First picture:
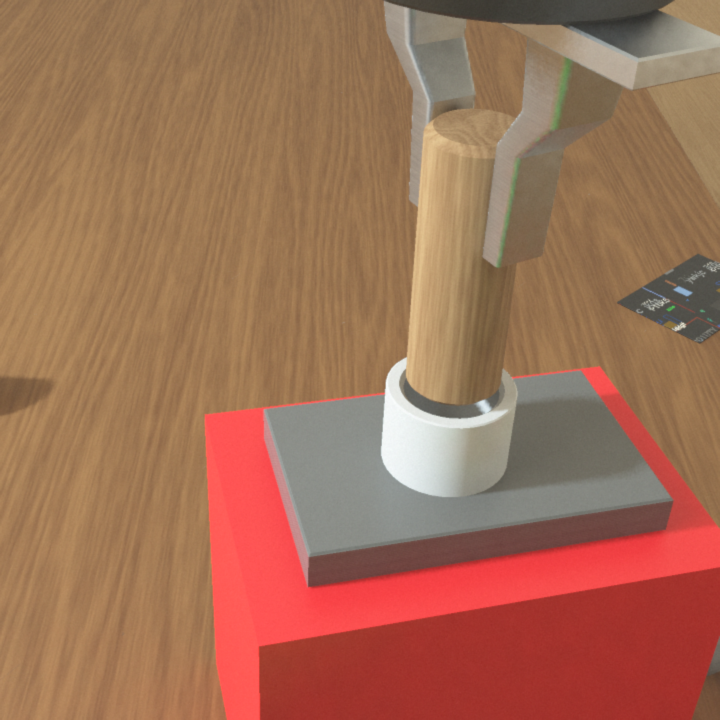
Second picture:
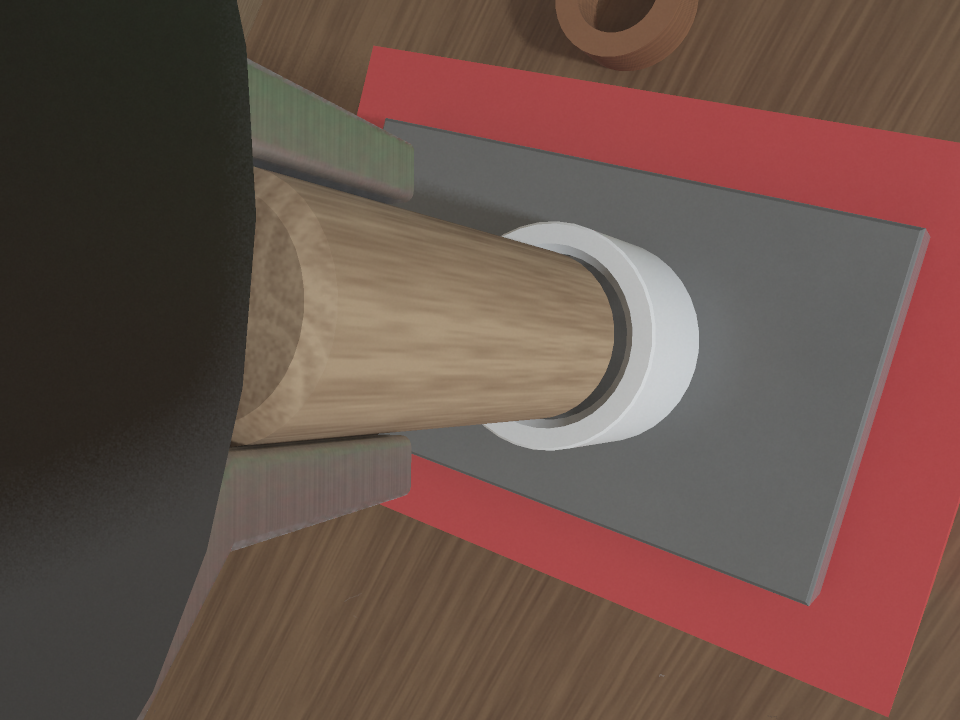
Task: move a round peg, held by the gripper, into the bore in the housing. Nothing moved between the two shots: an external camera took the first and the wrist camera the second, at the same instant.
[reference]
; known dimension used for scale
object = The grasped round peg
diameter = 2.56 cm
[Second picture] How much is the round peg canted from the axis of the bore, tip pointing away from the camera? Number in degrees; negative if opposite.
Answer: 0

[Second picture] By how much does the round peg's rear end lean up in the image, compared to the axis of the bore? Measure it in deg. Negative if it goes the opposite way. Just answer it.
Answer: 0
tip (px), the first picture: [452, 381]
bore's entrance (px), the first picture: [451, 385]
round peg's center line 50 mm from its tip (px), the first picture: [470, 215]
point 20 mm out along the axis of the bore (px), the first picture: [458, 324]
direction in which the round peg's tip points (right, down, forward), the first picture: [-0.04, 0.82, 0.57]
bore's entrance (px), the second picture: [543, 335]
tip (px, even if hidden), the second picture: [539, 334]
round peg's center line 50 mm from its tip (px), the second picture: [354, 317]
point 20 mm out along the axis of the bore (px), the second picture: [484, 330]
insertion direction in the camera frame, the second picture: [0.46, 0.01, 0.89]
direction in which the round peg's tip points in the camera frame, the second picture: [0.46, 0.01, 0.89]
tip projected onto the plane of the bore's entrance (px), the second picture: [543, 335]
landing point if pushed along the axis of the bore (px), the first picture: [452, 386]
